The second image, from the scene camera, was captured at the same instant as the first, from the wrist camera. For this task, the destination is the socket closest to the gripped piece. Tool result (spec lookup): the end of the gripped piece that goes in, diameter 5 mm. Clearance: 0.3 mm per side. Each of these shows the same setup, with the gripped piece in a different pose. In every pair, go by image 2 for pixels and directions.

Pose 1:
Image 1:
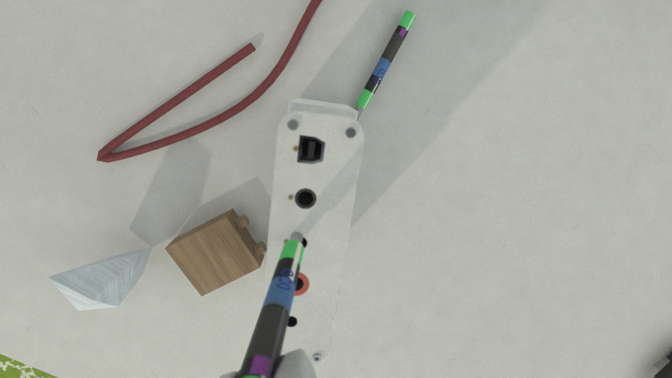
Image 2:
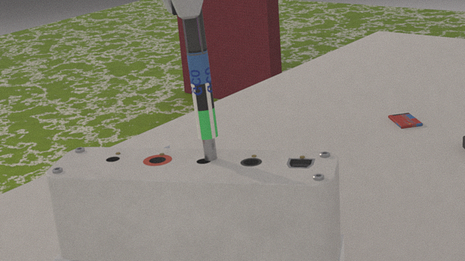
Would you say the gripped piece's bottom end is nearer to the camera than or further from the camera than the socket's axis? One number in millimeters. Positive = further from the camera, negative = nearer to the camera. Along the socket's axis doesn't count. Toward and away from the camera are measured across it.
1

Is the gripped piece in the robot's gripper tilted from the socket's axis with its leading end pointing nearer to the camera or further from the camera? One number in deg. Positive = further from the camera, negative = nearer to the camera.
-4

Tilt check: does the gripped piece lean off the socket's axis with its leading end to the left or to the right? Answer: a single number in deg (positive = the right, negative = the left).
2

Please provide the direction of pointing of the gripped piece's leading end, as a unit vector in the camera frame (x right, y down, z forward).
[0.12, 0.95, 0.28]

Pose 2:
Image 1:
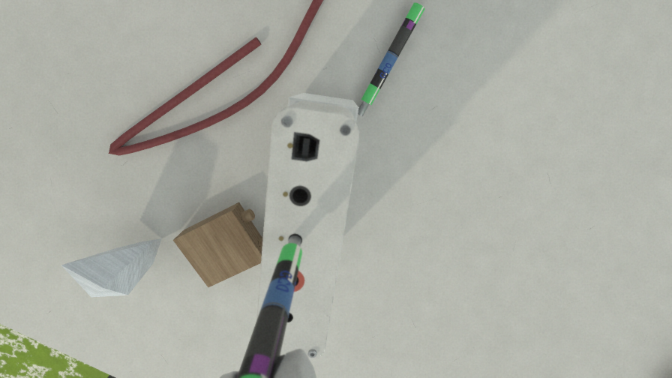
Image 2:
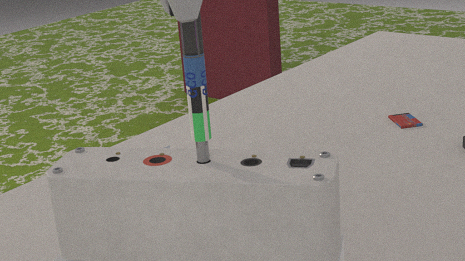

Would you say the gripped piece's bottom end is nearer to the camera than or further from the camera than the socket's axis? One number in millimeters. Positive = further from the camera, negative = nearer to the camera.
0

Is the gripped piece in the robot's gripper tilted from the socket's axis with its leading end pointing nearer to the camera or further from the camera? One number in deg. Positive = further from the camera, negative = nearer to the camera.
0

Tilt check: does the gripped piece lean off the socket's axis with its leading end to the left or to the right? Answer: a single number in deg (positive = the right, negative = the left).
0

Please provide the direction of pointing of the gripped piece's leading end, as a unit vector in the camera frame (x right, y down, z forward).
[0.07, 0.94, 0.35]

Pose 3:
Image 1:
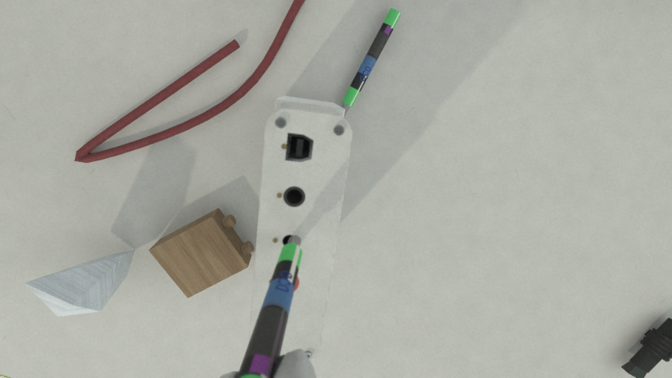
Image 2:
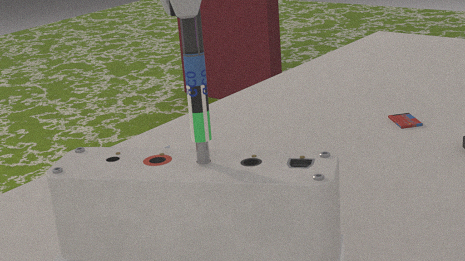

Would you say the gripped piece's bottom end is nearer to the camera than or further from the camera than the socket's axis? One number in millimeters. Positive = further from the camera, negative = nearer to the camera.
-2

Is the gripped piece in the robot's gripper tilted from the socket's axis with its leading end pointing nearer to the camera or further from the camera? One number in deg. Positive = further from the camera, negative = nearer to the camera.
-6

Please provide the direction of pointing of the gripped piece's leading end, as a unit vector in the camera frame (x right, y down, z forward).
[0.08, 0.97, 0.25]
